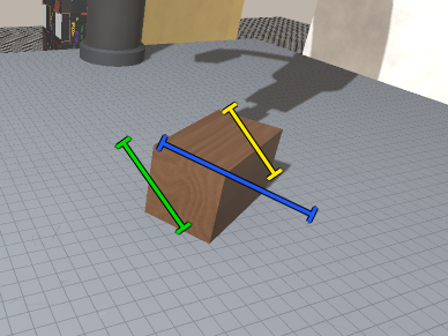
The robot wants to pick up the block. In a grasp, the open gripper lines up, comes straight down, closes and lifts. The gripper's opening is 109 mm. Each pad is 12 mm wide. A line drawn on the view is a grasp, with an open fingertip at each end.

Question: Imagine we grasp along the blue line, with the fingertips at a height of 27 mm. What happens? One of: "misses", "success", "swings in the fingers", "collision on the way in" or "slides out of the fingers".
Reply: success
